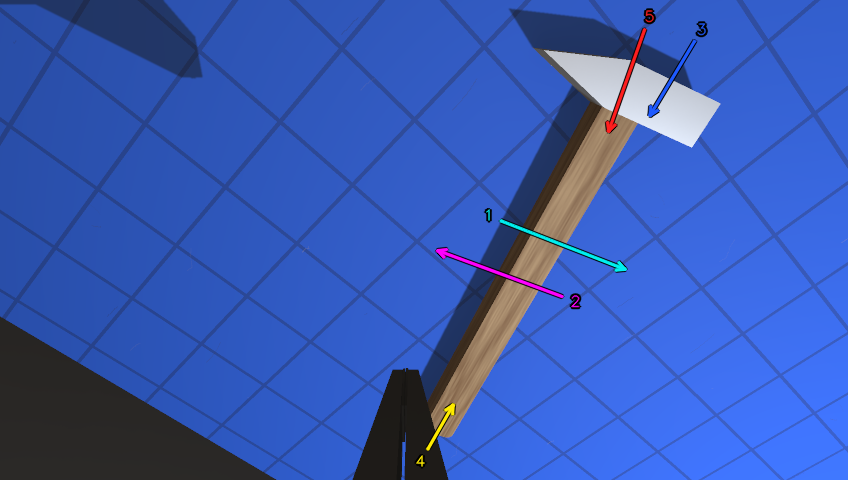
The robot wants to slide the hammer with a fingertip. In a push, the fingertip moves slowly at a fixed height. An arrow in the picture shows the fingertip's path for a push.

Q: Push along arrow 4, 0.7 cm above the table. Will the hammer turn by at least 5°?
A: No
